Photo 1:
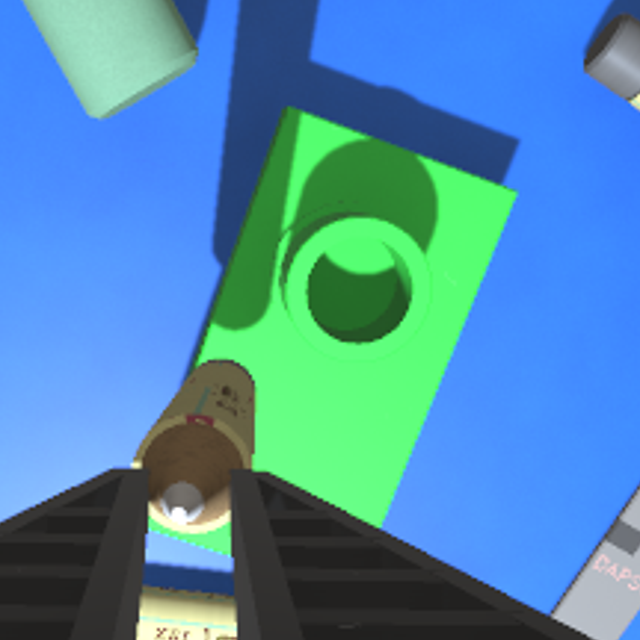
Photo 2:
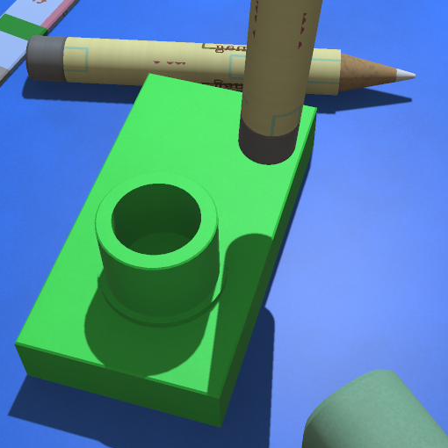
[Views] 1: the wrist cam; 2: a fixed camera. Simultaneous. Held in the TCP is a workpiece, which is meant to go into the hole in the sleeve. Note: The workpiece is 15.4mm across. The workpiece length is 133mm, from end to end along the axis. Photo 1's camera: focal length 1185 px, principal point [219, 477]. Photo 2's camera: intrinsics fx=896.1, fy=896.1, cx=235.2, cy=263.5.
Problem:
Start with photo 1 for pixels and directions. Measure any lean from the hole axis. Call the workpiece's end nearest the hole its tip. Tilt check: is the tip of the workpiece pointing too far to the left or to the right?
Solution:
right
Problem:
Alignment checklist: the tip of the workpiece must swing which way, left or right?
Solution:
left
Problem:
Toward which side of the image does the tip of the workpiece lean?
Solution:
Right
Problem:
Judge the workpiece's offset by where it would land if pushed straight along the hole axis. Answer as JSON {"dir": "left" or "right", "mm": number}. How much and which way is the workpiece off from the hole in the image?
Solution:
{"dir": "left", "mm": 29.6}
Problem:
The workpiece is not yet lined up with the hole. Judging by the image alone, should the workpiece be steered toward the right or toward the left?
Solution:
Toward the right
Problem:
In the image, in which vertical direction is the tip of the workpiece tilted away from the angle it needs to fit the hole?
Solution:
Down
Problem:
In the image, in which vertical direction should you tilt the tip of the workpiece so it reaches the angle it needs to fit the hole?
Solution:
Up
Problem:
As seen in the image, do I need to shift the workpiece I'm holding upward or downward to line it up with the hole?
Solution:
upward
